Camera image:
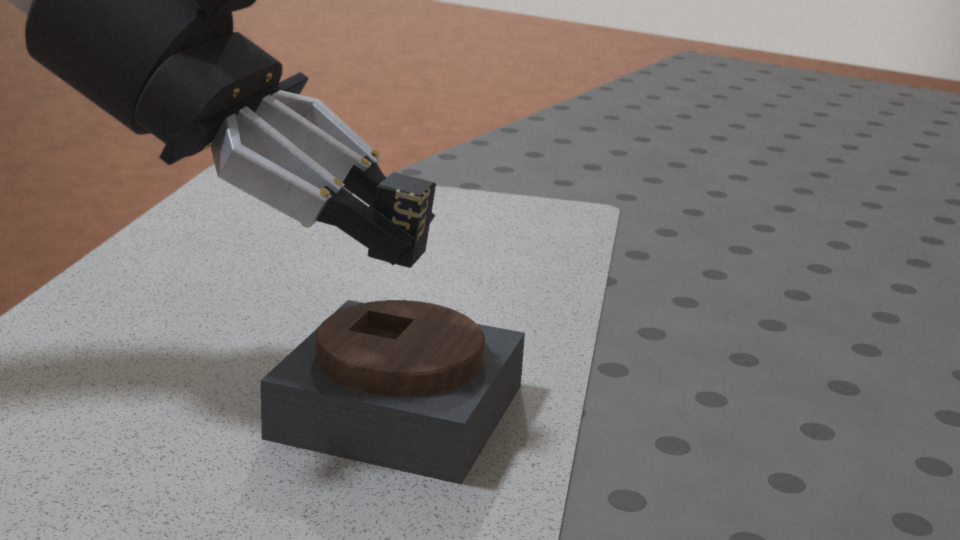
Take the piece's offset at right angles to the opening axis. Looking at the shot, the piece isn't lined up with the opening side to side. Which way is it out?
Right
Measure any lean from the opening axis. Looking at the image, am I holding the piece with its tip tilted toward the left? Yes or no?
Yes
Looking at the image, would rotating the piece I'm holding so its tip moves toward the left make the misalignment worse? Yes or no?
Yes
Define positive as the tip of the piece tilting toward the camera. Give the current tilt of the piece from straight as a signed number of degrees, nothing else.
-2
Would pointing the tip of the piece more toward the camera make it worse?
No
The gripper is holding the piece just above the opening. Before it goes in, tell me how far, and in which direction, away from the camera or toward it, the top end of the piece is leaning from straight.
2 degrees, toward the camera
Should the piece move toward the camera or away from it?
away
